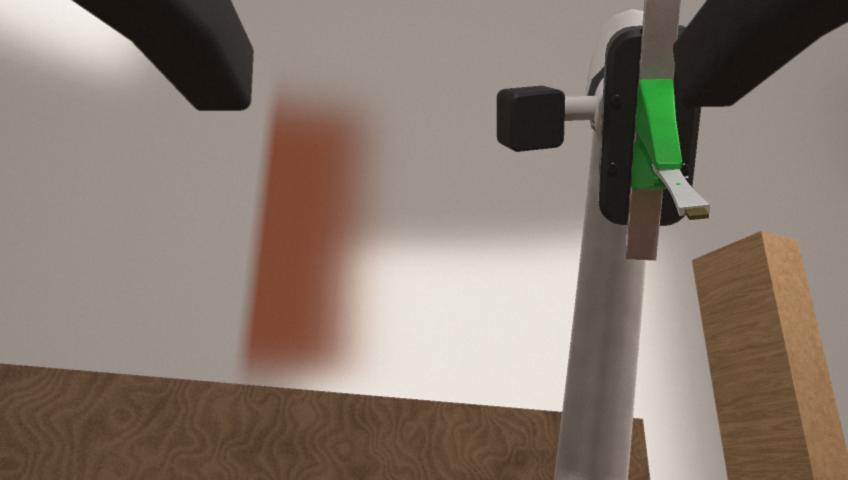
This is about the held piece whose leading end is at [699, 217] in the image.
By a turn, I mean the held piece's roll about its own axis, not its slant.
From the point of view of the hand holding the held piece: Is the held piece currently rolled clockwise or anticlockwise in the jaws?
clockwise
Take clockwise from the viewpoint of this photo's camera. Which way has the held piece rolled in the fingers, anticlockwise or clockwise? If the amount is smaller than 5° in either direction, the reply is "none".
anticlockwise
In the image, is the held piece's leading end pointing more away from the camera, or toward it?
toward
